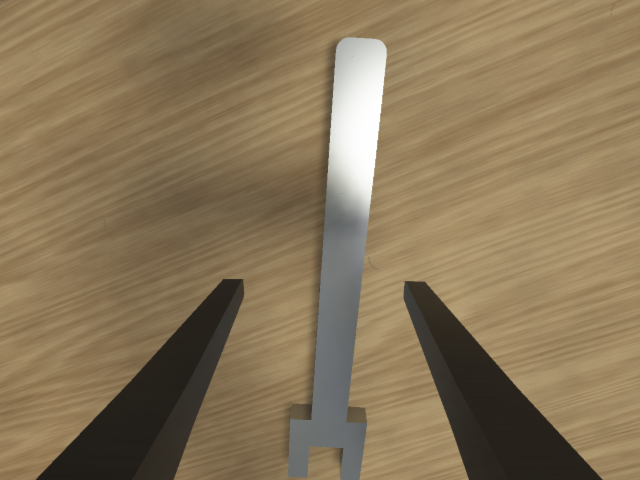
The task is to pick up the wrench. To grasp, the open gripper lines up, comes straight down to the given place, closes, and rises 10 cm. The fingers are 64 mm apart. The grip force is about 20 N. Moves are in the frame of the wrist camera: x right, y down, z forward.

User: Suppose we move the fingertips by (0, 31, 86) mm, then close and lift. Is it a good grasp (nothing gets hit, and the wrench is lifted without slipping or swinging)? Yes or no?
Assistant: Yes

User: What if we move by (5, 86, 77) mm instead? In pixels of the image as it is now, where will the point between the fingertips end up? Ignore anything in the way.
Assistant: (331, 411)

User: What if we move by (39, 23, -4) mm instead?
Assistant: (424, 347)

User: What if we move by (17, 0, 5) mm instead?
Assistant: (364, 285)
